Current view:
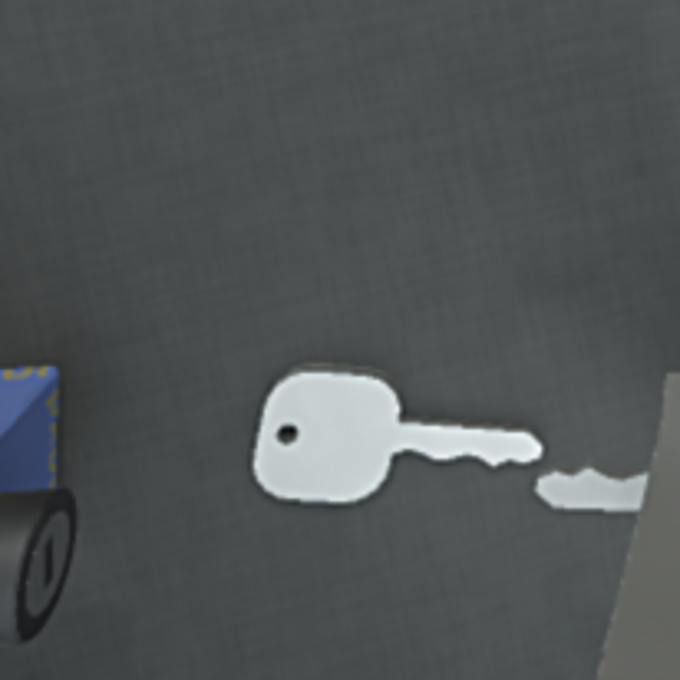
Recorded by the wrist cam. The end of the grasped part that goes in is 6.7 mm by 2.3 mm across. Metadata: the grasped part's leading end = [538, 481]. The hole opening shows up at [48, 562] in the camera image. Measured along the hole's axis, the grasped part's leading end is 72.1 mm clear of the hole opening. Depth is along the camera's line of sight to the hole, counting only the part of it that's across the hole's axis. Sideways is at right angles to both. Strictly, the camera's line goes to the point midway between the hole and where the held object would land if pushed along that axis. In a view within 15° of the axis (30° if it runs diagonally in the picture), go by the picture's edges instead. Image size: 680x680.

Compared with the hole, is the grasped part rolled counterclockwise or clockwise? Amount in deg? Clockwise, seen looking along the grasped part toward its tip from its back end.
Unclear from this view: somewhere between 13° clockwise and 20° counterclockwise. A closer look or another angle would help.
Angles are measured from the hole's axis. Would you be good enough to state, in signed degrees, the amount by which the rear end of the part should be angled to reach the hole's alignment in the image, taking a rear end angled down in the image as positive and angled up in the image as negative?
-7°
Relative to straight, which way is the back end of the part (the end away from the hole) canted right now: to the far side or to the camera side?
Camera side
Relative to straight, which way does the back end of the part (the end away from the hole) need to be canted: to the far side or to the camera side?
Far side
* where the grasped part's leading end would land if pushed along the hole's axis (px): [49, 529]
